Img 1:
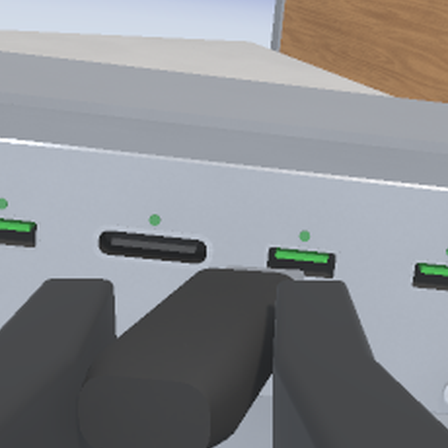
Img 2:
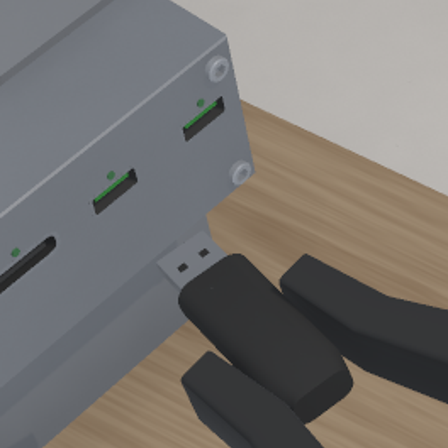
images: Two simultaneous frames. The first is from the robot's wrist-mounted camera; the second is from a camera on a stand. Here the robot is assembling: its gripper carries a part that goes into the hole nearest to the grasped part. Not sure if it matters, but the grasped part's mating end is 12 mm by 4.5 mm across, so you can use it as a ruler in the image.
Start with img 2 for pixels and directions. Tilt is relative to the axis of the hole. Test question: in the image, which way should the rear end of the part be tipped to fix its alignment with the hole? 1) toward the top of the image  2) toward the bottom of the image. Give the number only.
1

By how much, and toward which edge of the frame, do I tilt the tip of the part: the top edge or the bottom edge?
9° toward the bottom edge

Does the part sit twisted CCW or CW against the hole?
It sits twisted 6° CCW.

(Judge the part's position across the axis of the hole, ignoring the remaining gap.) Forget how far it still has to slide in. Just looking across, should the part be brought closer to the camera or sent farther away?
farther away

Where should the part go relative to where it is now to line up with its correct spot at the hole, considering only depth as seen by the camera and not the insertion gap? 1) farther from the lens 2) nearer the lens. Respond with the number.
1

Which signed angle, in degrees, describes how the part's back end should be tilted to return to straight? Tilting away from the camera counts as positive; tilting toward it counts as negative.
+10°

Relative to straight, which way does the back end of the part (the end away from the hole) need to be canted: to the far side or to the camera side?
Far side
